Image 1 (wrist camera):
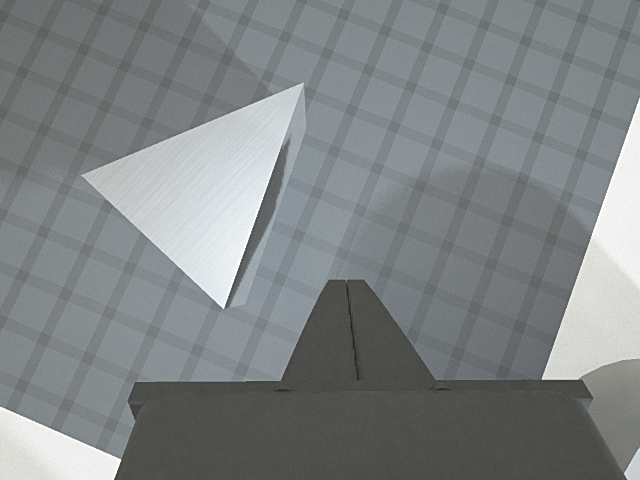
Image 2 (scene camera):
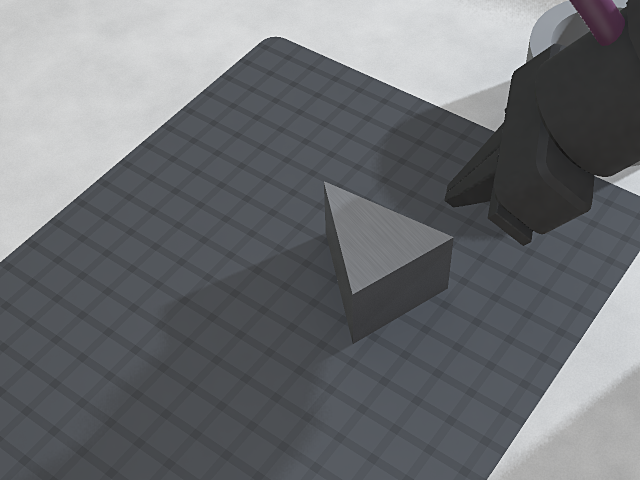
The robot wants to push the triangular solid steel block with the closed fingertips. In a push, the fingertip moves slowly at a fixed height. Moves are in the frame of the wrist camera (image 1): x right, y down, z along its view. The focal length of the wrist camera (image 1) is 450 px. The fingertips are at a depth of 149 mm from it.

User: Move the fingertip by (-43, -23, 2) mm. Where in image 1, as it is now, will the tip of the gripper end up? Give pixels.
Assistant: (216, 218)

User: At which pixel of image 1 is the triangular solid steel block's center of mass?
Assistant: (218, 199)

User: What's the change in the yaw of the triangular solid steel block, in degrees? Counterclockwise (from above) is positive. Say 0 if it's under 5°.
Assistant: -27

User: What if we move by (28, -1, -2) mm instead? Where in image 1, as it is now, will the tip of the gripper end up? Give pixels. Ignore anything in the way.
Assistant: (432, 283)

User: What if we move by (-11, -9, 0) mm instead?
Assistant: (313, 259)
